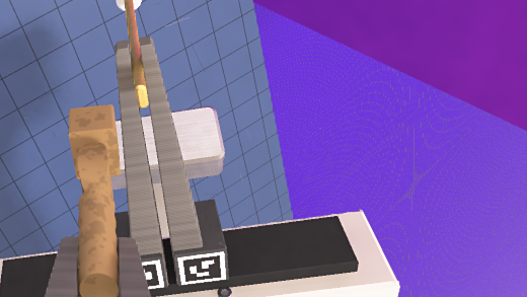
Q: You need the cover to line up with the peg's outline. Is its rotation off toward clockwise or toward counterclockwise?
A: It's off toward clockwise.

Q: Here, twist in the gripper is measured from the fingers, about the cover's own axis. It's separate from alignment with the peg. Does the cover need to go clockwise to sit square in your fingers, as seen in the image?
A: Yes

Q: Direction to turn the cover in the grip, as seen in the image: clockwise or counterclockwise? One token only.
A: clockwise

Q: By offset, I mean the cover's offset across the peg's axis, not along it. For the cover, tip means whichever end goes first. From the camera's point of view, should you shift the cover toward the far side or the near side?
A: The near side

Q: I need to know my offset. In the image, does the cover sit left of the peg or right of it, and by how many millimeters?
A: Left of it, 12.3 mm

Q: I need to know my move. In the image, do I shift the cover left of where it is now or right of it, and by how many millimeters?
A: Right of it, 12.3 mm
